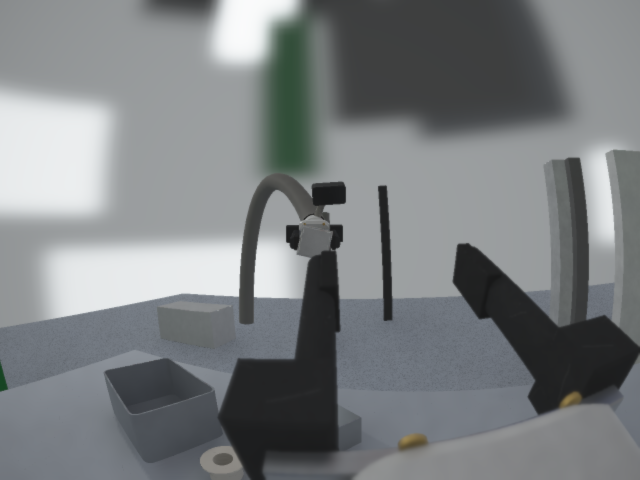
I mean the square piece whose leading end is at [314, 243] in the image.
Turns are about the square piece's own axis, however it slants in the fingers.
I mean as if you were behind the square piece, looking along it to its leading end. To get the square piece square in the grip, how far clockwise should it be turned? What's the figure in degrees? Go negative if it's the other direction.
+14
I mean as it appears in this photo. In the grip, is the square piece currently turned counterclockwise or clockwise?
Clockwise
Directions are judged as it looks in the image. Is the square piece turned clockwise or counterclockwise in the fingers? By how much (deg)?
Clockwise, 14 deg
